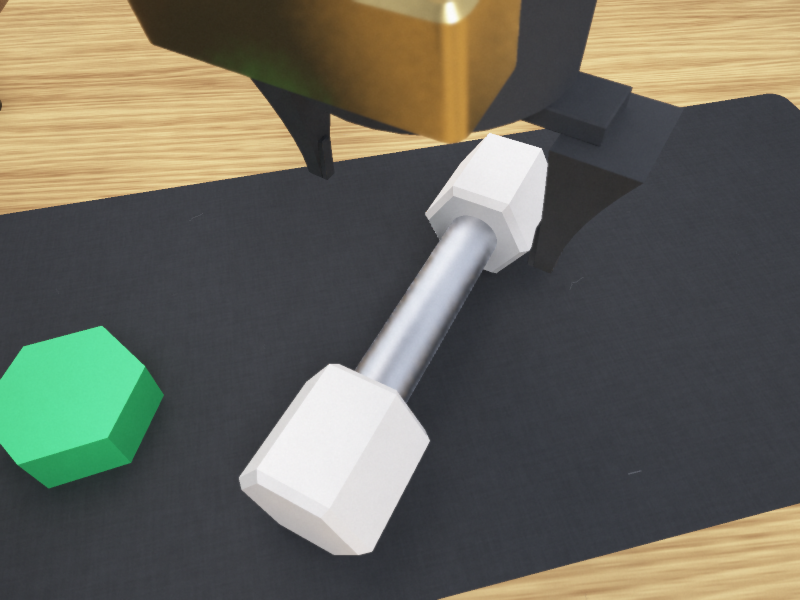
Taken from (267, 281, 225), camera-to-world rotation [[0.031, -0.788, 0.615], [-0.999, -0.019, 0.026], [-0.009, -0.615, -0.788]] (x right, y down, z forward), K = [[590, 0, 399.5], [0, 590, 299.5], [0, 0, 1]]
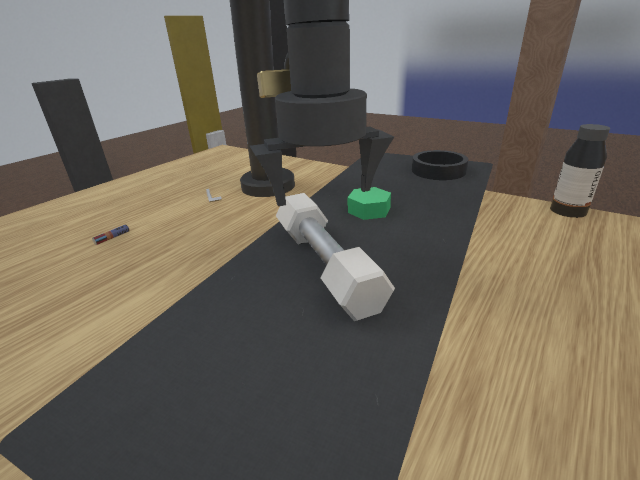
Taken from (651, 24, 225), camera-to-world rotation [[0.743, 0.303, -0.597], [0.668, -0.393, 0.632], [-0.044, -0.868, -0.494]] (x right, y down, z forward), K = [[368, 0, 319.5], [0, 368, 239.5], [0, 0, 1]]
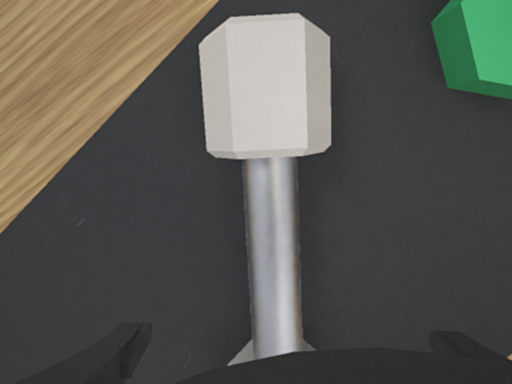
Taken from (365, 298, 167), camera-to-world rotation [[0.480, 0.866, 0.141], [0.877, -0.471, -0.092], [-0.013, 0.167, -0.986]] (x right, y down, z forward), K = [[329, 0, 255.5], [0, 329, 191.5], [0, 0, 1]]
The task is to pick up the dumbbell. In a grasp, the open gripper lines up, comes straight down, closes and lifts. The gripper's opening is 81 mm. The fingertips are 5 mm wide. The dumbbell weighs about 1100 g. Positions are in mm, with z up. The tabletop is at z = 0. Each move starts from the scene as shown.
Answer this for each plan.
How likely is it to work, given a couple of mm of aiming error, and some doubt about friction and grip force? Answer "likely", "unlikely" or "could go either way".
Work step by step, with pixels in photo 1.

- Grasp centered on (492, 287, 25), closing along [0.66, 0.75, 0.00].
Open fingertips: (349, 158) and (468, 232)
Their height above the table: 25 mm
Way in: a finger hits the dumbbell at (475, 199).
Answer: unlikely

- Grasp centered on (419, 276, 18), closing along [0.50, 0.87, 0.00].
Open fingertips: (349, 282) and (511, 360)
Their height above the table: 18 mm
Way in: clear.
The fingers overlap it by 18 mm from their tips.
Width at the pads: 23 mm
Once gripped, the pads press on it head-on.
Weight: about 1100 g
Center of mass: (427, 310), 1 mm horizontally from the middle of where it's gripped
The pads can hold that.
Answer: likely

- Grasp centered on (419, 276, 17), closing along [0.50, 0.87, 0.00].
Open fingertips: (349, 281) and (511, 359)
Their height above the table: 17 mm
Way in: clear.
The fingers overlap it by 18 mm from their tips.
Width at the pads: 23 mm
Once gripped, the pads press on it head-on.
Weight: about 1100 g
Center of mass: (427, 310), 0 mm horizontally from the middle of where it's gripped
The pads can hold that.
Answer: likely
